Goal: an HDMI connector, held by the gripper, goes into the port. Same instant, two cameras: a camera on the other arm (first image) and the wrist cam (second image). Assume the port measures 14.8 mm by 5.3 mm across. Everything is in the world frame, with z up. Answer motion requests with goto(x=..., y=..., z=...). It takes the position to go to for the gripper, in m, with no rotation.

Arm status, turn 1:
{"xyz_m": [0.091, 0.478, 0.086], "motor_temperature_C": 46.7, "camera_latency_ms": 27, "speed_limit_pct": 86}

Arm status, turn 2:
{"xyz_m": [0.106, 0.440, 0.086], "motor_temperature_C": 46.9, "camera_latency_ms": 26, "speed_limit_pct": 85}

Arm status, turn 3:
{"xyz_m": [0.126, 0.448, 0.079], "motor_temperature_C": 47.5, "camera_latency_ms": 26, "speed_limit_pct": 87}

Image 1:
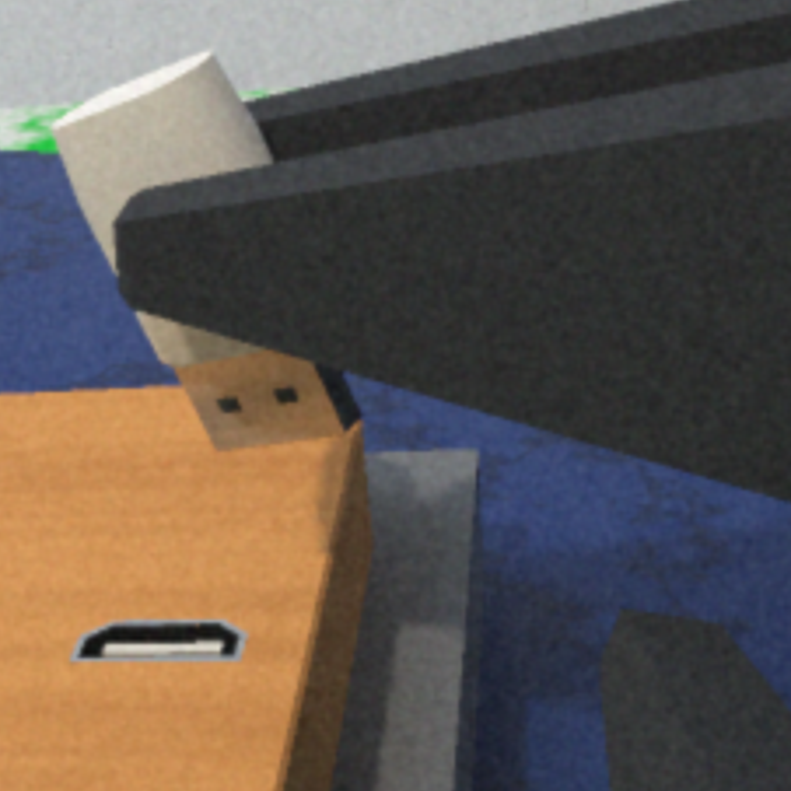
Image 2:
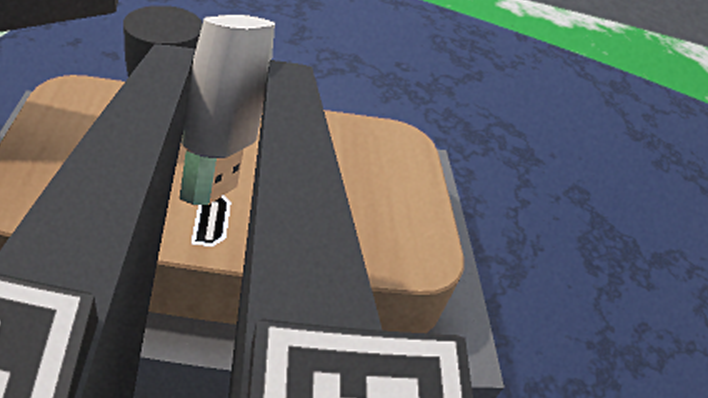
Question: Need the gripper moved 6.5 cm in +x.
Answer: goto(x=0.191, y=0.448, z=0.079)
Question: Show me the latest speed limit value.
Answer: 87%
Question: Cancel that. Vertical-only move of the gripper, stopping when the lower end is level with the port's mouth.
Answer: goto(x=0.126, y=0.448, z=0.058)
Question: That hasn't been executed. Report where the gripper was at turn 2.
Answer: [0.106, 0.440, 0.086]
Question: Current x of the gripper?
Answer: 0.126 m
